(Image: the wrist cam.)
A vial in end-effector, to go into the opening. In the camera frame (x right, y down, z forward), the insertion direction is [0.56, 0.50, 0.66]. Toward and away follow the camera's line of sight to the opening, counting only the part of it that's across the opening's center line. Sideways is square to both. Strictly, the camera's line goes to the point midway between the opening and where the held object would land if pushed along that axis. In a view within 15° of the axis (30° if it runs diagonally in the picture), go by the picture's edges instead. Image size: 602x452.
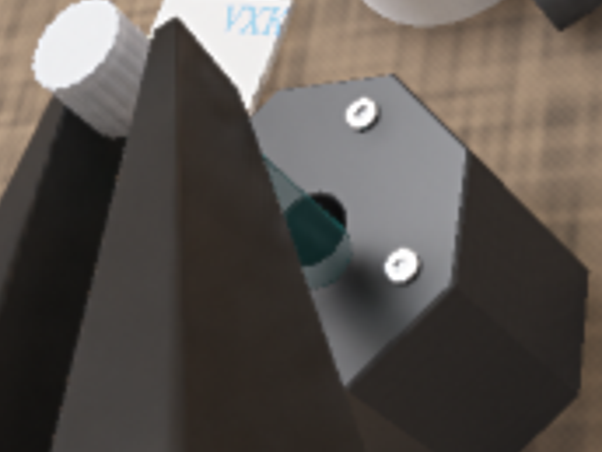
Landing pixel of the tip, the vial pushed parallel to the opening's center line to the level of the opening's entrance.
[338, 270]
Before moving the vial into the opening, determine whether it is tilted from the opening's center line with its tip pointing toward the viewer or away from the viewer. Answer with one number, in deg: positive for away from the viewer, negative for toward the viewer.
-3
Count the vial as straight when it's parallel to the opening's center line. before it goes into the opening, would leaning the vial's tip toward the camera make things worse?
yes
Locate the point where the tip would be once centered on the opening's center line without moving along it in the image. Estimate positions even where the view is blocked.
[296, 217]
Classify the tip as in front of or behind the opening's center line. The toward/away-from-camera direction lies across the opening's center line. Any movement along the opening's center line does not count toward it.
In front
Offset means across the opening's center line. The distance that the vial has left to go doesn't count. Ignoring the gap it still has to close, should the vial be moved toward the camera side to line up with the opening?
No
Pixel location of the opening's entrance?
[310, 229]
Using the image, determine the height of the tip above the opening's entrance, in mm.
4.0 mm
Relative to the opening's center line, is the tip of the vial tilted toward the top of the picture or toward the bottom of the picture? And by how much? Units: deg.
Down, 1°
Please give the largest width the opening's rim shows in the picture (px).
77 px
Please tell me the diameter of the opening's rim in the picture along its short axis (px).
59 px
